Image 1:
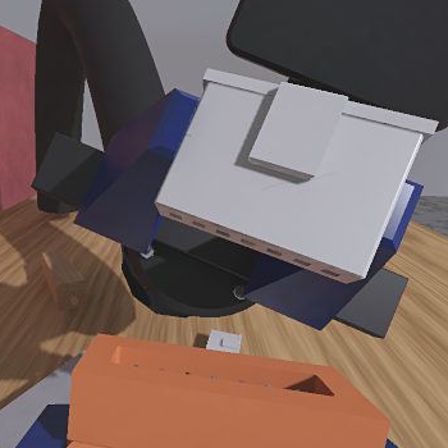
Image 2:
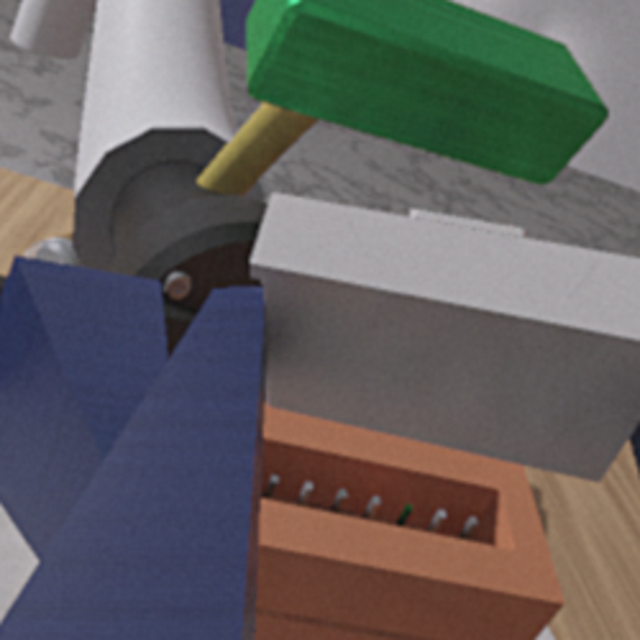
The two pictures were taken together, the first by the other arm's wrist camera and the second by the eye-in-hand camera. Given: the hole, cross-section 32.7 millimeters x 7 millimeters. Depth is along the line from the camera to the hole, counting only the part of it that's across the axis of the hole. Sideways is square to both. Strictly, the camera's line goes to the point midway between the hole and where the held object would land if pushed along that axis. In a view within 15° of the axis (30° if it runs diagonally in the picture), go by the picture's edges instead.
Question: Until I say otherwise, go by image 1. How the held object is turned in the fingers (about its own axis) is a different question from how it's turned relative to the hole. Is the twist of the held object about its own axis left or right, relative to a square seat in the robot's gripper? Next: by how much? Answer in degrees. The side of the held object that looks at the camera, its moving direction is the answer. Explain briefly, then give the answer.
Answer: Across its leading end, its midline runs from (156, 208) to (355, 282)
Square in the fingers, that would run from (154, 203) to (345, 283)
So it's rolled about 12° left
Answer: 12° left
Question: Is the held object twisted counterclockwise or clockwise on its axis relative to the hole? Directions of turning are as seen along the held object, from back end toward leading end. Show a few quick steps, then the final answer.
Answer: Across its leading end, its midline runs from (156, 208) to (355, 282)
Matched to the hole, that would run from (154, 204) to (346, 283)
So it's rolled about 10° clockwise
Answer: Clockwise
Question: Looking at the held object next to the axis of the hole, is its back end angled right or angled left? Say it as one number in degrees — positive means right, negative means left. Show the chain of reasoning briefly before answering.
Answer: Leading end at (247, 242)
20 mm back along its center line: (296, 130)
If it were straight, that would be at (267, 110)
The difference has a component of 33.7 px right
At about 6.9 px/mm, that's 33.7 / 6.9 = 4.9 mm
Its back end leans asin(4.9 / 20) = 14° that way, so its leading end points left
Answer: 14
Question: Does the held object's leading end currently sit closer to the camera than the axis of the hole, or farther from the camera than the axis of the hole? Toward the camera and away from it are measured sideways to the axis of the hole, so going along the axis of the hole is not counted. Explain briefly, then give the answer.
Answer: Image 1: leading end at (247, 242), hole at (215, 368)
Image 2: leading end at (429, 409), hole at (381, 492)
Let g be the gap along the axis, d the offset away from image 1's camera, and s the offset to the right in image 1
s ≈ 2.0 mm
In image 1 it looks 20.3 mm out along the axis: 0.92 g + 0.39 d - 0.01 s = 20.3
In image 2 it looks 8.6 mm out along the axis: 0.64 g - 0.71 d - 0.3 s = 8.6
Solving: g = 20.0 mm, d = 5.0 mm
Answer: Farther
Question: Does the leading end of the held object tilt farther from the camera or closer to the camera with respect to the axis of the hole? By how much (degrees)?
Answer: 16° closer
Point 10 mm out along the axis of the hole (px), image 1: (224, 307)
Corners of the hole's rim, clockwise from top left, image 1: (117, 345), (316, 374), (336, 397), (109, 362)
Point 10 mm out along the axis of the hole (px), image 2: (412, 436)
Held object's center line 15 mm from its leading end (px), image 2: (451, 328)
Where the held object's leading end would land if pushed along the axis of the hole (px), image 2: (361, 529)
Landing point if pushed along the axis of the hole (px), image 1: (230, 359)
